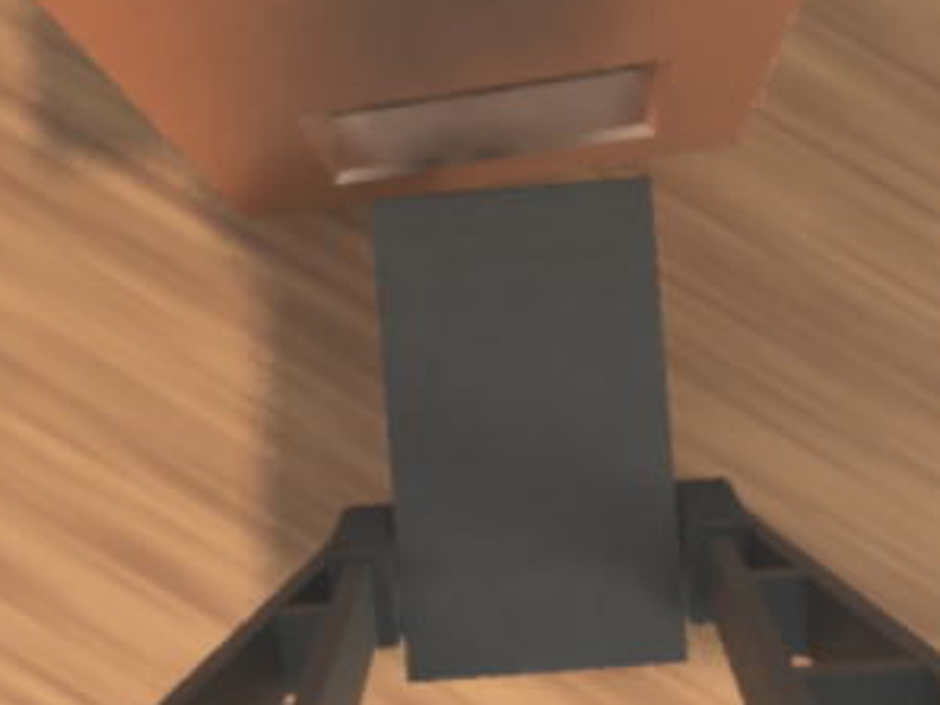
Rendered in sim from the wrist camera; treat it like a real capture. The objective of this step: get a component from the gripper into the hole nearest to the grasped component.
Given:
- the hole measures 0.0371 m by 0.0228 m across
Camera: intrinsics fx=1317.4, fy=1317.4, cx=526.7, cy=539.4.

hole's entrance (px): [489, 126]
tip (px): [512, 204]
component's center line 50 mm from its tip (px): [547, 652]
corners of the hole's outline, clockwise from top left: [307, 118], [661, 63], [646, 133], [342, 180]
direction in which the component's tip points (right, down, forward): [-0.08, -1.00, -0.01]
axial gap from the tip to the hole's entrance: 9.3 mm
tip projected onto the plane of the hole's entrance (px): [499, 121]

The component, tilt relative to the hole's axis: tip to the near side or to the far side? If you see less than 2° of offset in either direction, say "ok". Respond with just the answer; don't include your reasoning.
ok

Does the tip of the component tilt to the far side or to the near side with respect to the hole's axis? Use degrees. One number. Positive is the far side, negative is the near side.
-1

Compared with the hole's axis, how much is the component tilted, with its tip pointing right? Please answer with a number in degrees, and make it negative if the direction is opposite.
+4

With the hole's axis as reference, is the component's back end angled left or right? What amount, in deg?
left, 4°
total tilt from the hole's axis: 4°
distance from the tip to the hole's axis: 1.6 mm
